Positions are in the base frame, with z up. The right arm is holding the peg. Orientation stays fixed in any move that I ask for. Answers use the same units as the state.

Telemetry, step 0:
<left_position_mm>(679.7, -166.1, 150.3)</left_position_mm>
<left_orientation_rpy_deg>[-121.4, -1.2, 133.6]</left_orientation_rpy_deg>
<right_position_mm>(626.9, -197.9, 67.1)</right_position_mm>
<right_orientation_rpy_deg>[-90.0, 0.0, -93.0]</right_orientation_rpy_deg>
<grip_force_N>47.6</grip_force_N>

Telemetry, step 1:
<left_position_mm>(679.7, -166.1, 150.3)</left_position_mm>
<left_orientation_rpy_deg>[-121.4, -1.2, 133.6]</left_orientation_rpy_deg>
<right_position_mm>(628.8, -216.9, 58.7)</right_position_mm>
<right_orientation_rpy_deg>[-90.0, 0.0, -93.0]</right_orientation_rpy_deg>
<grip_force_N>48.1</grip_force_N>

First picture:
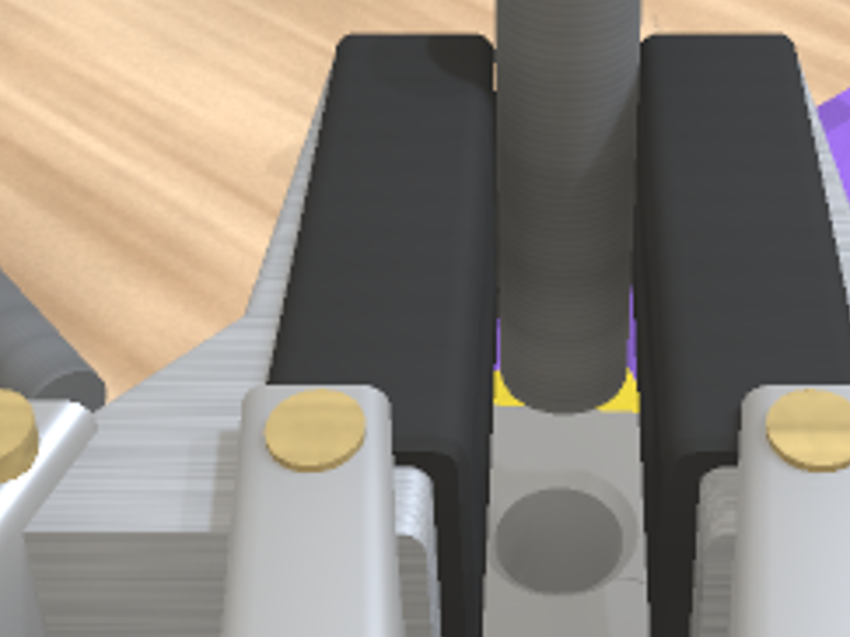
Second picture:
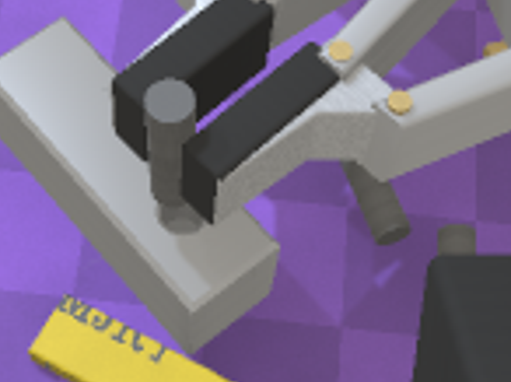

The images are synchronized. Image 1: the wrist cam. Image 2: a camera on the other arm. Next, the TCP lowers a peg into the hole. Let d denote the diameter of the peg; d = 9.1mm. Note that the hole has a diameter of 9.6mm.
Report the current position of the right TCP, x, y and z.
(628.8, -216.9, 58.7)
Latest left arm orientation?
[-121.4, -1.2, 133.6]
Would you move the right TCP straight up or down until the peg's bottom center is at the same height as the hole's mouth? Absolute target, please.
(628.8, -216.9, 45.0)
